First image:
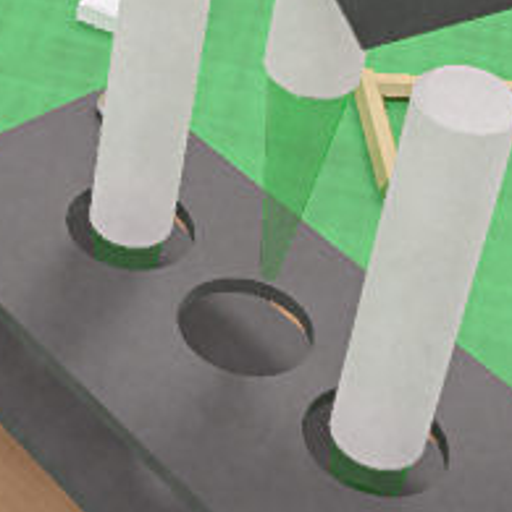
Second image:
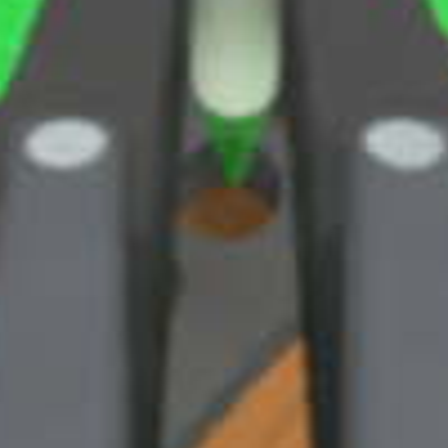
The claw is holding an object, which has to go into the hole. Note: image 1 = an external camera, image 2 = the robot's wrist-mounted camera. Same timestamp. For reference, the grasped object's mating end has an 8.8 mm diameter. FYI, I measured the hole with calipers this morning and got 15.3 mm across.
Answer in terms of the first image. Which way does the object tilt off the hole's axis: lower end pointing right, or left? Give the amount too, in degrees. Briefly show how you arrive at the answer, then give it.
Lower end at (268, 275)
30 mm back along its center line: (313, 64)
If it were straight, that would be at (313, 64)
The difference has a component of 0.0 px left
At about 10.1 px/mm, that's 0.0 / 10.1 = 0.0 mm
Its tail end leans asin(0.0 / 30) = 0° that way
Answer: 0°
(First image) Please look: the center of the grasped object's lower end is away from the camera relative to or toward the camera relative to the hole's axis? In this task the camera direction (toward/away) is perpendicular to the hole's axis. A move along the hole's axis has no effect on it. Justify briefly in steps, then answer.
The first image: lower end at (268, 275), hole at (245, 325)
The second image: lower end at (235, 177), hole at (228, 187)
Let g be the gap along the axis, d the offset away from the first image's camera, and s the offset to the right in the first image
s ≈ 1.4 mm
In the first image it looks 6.0 mm out along the axis: 0.71 g + 0.7 d = 6.0
In the second image it looks 0.9 mm across the axis (right is positive): 0.99 d - 0.14 s = 0.9
Solving: g = 7.4 mm, d = 1.1 mm
Answer: away
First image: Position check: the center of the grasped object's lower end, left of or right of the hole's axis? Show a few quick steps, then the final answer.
Lower end at (268, 275), hole at (245, 325)
Gap along the axis ≈ 7.3 mm
Pushed straight in, it lands at (259, 322)
Its miss has a component of 12.6 px right
Scale that way ≈ 9.16 px/mm
Offset = 12.6 / 9.16 = 1.4 mm
Answer: right
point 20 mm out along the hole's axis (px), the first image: (272, 194)
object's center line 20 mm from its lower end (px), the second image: (235, 113)
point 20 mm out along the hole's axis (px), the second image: (227, 127)
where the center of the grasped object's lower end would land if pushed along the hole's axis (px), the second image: (235, 197)
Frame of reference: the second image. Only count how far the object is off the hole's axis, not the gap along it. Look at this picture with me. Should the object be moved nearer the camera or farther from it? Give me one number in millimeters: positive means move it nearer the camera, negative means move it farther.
-1.5 mm
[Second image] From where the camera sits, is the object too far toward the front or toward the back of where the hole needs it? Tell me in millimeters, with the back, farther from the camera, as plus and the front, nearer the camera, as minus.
-1.5 mm
